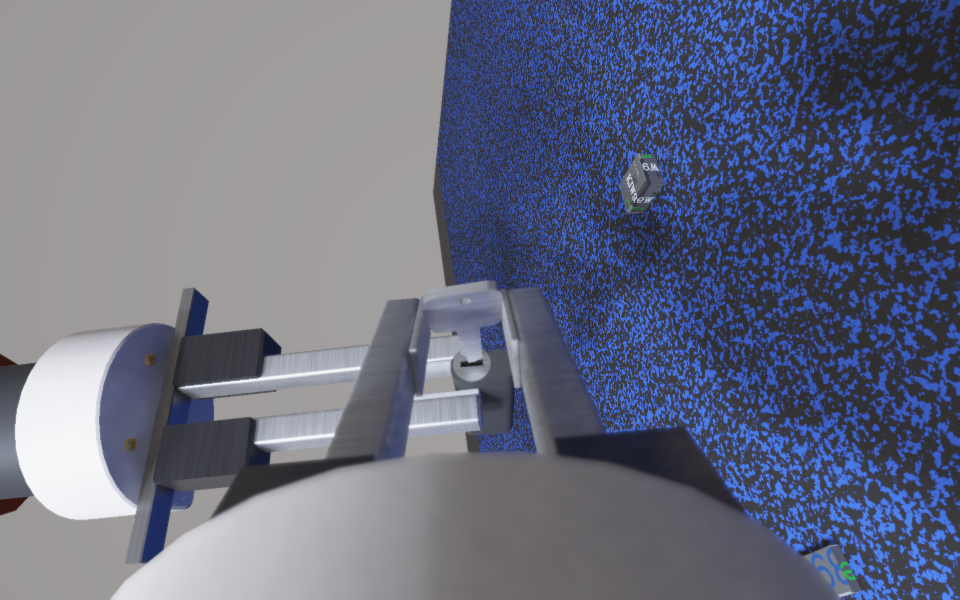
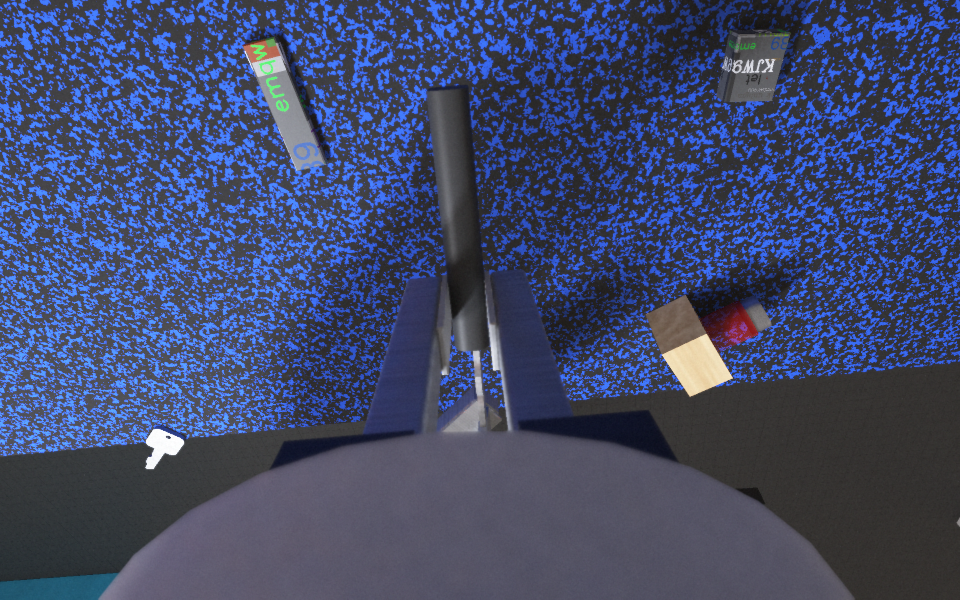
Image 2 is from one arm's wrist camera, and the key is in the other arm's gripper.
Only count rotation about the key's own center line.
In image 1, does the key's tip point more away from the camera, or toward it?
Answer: Away
